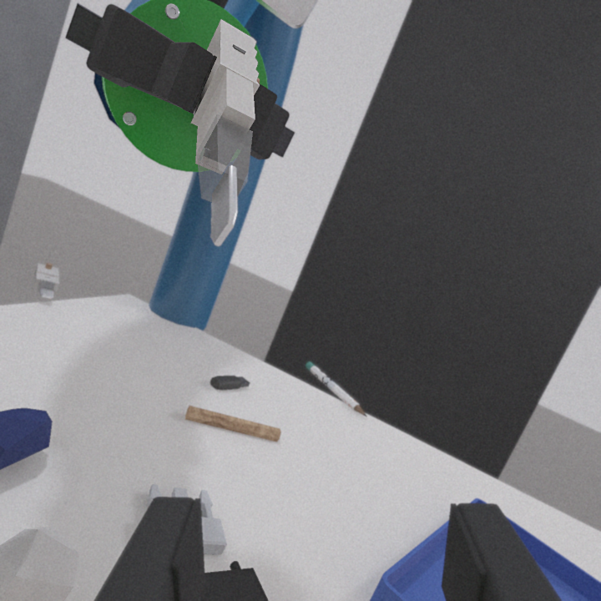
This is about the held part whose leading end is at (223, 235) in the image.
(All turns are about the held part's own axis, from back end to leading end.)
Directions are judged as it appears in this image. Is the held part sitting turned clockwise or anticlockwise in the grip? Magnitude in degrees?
3° anticlockwise

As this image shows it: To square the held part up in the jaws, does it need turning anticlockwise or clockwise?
clockwise
